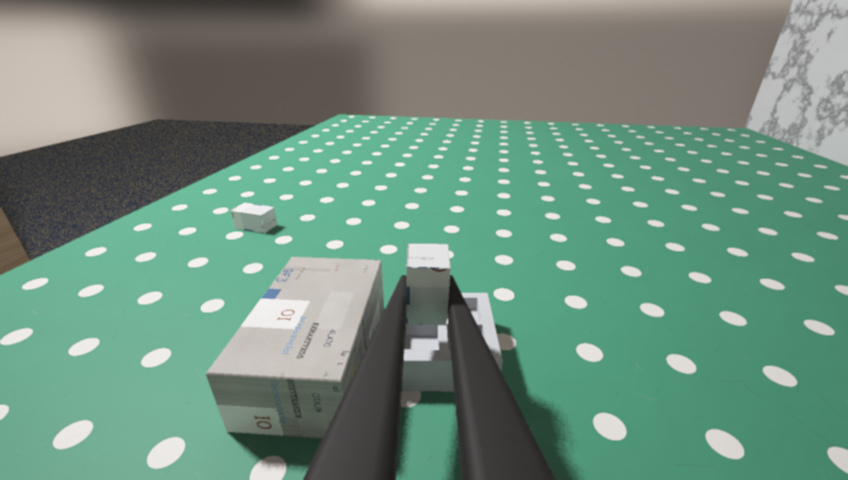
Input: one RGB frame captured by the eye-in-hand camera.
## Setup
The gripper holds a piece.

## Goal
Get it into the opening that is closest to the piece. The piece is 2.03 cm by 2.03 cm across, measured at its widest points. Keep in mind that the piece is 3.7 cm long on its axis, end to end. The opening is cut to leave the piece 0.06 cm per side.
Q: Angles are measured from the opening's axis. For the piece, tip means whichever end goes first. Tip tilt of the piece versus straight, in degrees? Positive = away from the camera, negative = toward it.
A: +4°
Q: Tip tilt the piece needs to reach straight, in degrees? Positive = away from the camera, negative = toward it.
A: -4°
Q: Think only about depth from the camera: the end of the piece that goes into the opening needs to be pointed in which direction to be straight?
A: Toward the camera
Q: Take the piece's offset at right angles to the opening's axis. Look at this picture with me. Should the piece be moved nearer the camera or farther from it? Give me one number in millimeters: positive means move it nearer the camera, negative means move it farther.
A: -5.5 mm
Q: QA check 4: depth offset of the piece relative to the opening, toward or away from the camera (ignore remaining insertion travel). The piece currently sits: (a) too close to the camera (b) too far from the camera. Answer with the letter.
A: a
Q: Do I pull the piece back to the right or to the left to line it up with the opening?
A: left
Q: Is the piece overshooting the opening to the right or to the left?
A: right
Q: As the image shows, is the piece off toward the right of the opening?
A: Yes
